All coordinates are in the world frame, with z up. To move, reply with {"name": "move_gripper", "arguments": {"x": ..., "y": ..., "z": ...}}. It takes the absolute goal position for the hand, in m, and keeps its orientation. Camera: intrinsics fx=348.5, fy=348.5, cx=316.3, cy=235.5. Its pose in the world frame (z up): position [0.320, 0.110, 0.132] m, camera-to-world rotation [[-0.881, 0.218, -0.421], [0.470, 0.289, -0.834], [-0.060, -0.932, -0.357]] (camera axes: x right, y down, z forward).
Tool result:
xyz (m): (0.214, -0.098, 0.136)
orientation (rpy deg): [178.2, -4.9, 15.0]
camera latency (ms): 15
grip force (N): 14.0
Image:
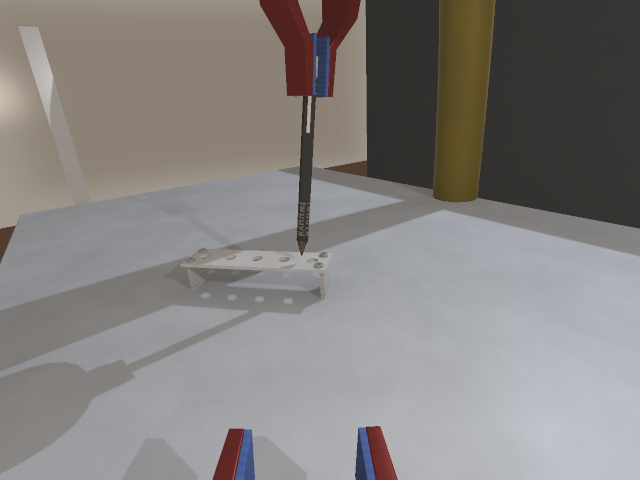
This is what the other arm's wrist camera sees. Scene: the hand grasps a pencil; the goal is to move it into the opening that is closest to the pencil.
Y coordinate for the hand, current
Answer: -0.098

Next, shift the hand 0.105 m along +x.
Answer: {"name": "move_gripper", "arguments": {"x": 0.319, "y": -0.098, "z": 0.136}}
